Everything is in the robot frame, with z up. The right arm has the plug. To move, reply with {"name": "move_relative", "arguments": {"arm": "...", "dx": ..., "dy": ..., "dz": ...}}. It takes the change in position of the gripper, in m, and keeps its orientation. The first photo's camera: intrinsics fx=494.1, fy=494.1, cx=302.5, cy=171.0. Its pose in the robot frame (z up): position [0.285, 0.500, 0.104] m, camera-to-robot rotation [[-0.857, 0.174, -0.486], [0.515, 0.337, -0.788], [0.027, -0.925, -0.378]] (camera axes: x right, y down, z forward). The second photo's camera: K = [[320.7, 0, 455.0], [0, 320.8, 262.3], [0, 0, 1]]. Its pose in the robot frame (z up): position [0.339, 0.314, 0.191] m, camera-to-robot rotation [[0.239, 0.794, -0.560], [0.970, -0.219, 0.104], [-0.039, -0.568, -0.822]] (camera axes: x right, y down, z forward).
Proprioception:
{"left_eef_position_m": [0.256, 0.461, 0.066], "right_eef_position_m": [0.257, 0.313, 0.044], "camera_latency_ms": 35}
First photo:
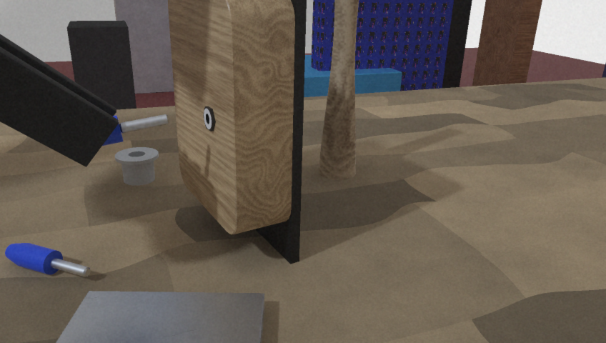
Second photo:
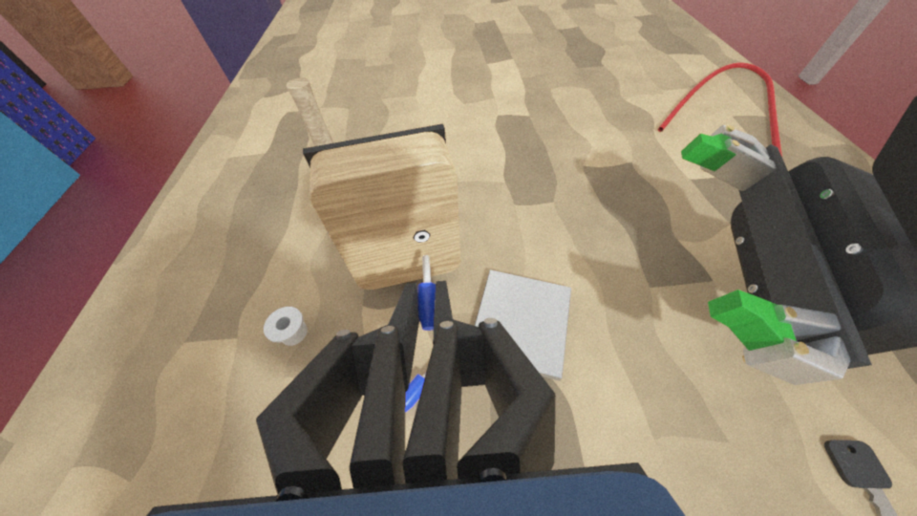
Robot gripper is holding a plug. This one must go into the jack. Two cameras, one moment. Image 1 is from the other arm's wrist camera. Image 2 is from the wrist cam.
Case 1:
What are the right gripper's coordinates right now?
[0.257, 0.313, 0.044]
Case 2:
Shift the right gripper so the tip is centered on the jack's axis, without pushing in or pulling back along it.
{"name": "move_relative", "arguments": {"arm": "right", "dx": 0.000, "dy": 0.000, "dz": -0.002}}
